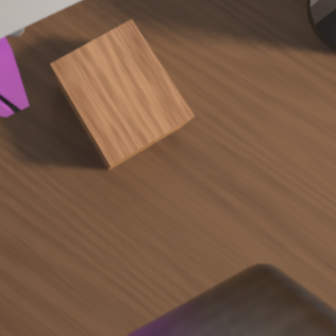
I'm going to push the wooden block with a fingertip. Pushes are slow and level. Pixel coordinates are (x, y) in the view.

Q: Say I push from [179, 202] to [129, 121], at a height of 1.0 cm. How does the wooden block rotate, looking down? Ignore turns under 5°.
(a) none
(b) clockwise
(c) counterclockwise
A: a
